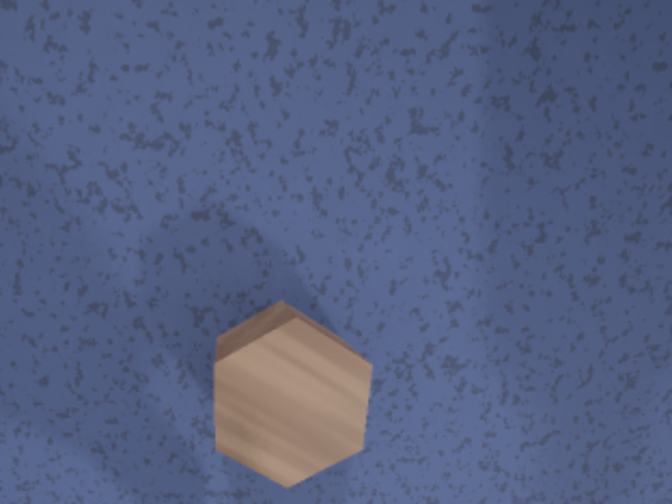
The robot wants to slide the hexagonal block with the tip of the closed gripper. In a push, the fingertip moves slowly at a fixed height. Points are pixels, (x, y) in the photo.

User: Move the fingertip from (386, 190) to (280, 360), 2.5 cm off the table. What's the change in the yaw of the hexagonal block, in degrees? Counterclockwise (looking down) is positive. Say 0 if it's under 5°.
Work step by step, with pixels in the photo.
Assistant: In the photo, it goes mostly down.
The center of mass is at (284, 389). Projected to the push's height, it's at (287, 399).
The push's line passes left of the center of mass.
Pushing down, left of the center of mass, turns it counterclockwise.
Answer: 31
